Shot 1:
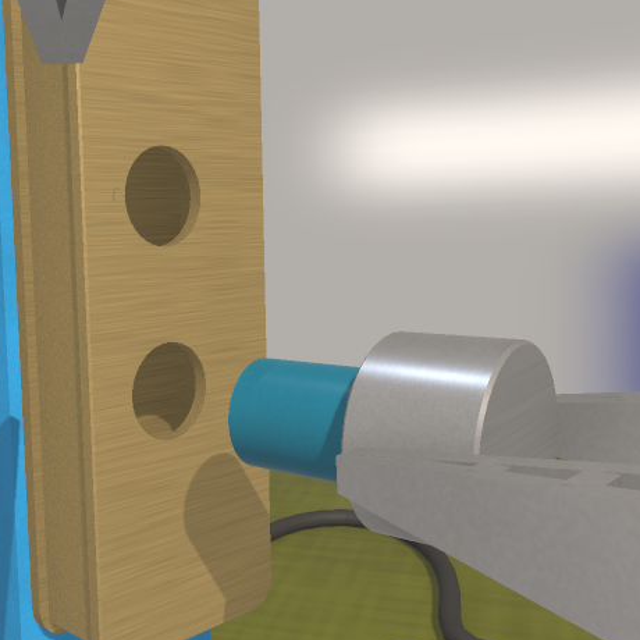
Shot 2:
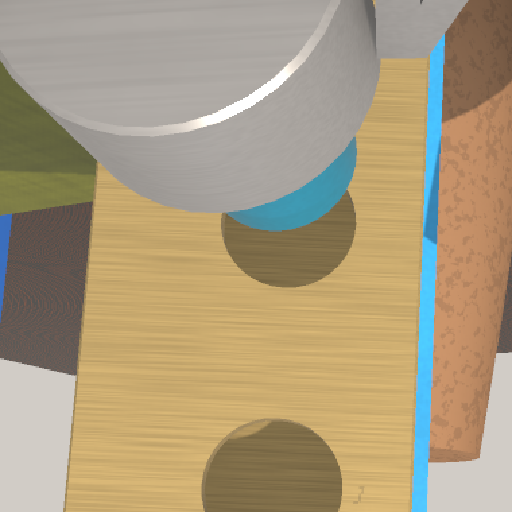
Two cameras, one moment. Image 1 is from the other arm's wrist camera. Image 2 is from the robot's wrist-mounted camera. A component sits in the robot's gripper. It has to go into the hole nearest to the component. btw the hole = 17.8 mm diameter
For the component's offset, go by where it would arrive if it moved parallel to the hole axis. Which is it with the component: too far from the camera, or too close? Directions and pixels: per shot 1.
Too close to the camera, 0.8 mm.
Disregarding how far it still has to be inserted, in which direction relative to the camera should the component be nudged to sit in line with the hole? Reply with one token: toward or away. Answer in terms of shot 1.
away
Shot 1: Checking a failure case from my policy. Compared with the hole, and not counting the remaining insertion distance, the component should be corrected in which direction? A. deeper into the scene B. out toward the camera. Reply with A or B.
A
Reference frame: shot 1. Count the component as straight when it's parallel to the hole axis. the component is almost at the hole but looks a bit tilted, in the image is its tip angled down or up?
its tip is angled down.
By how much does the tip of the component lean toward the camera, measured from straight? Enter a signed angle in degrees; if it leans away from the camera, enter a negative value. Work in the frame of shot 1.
7.0°
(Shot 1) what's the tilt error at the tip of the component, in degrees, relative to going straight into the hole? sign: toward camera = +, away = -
+7.0°
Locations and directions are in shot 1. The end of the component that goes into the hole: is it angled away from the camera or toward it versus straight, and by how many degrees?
Toward the camera, 7.0°
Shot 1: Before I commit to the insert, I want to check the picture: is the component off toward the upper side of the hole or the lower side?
It's off toward the lower side in the picture.
